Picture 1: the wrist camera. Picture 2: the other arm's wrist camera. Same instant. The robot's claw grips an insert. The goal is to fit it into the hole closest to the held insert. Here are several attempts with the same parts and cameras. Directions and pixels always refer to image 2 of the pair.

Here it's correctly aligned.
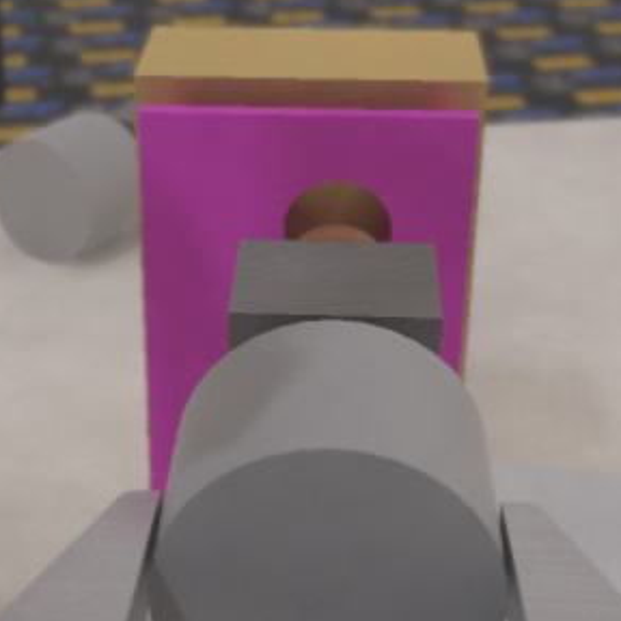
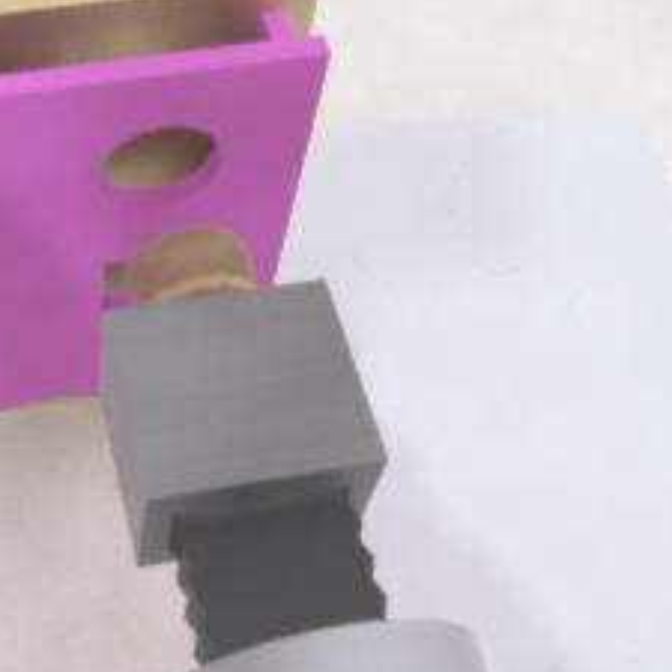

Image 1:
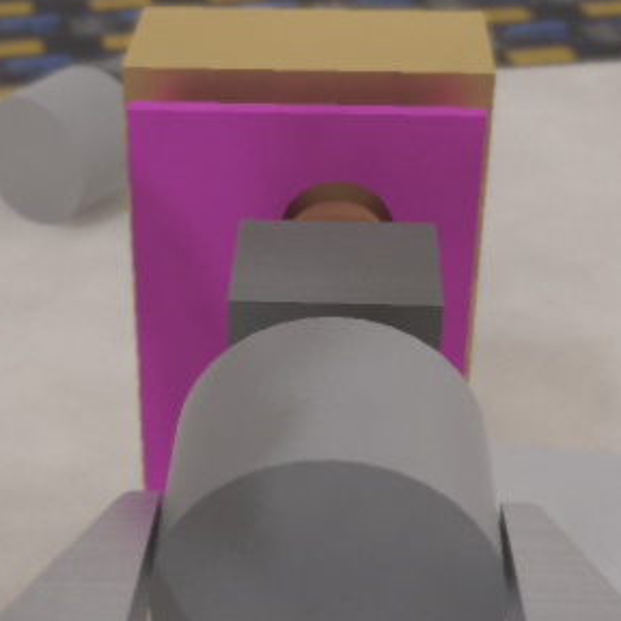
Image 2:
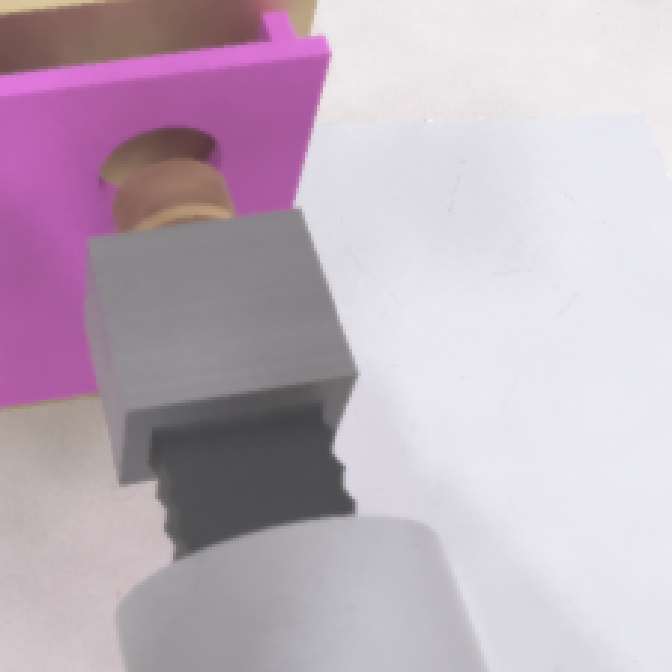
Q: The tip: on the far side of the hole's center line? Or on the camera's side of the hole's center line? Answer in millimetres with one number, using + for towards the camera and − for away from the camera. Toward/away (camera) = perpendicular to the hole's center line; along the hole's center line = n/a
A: 0.0
